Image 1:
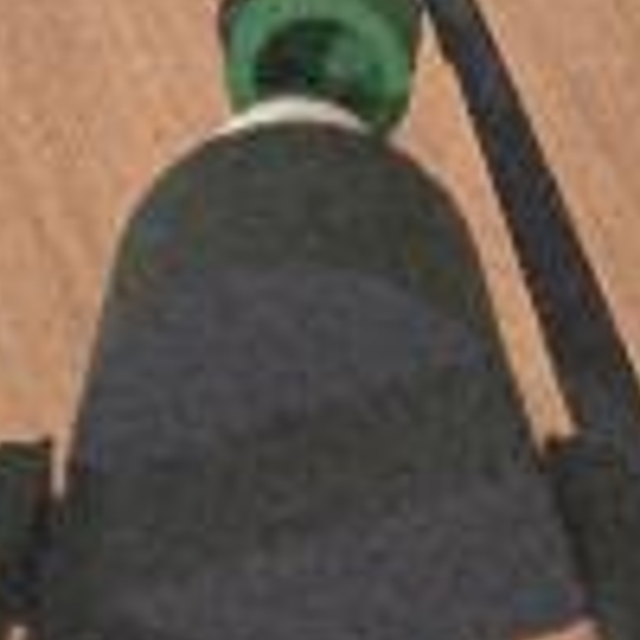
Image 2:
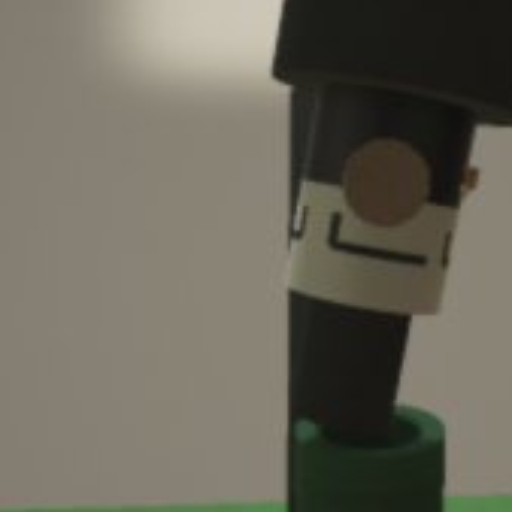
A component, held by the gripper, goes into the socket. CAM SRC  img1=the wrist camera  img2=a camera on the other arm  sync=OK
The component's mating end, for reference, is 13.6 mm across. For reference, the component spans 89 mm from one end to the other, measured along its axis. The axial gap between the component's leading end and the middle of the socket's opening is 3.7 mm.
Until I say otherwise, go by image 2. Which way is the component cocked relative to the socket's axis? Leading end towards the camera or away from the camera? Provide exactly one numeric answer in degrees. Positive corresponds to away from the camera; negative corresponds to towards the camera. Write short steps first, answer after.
If it were straight, the component would be seen about 69° from end-on
It's seen about 75° from end-on
Its rear end leans 75 - 69 = 6° away from the camera, so its leading end points towards the camera
So: -6

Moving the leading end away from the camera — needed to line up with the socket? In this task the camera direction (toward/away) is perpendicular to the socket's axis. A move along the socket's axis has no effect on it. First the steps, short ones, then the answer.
Image 2: leading end at (339, 416), socket at (370, 427)
Image 1: leading end at (294, 145), socket at (317, 79)
Let g be the gap along the axis, d the offset away from image 2's camera, and s the offset to the right in image 2
s ≈ -4.1 mm
In image 2 it looks 1.5 mm out along the axis: 0.93 g + 0.36 d + 0.01 s = 1.5
In image 1 it looks 7.6 mm out along the axis: 0.44 g - 0.73 d - 0.52 s = 7.6
Solving: g = 3.7 mm, d = -5.3 mm
So: Yes

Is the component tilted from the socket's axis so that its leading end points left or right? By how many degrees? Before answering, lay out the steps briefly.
Leading end at (339, 416)
50 mm back along its center line: (411, 30)
If it were straight, that would be at (336, 17)
The difference has a component of 76.1 px right
At about 8.23 px/mm, that's 76.1 / 8.23 = 9.2 mm
Its rear end leans asin(9.2 / 50) = 11° that way, so its leading end points left
So: 11 degrees left

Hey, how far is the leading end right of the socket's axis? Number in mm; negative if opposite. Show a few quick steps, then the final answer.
Leading end at (339, 416), socket at (370, 427)
Gap along the axis ≈ 3.7 mm
Pushed straight in, it lands at (340, 442)
Its miss has a component of 30.2 px left
Scale that way ≈ 7.4 px/mm
Offset = 30.2 / 7.4 = 4.1 mm
So: -4.1
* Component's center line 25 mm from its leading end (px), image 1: (296, 230)
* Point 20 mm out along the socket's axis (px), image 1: (292, 165)
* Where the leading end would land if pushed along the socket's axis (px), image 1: (299, 130)
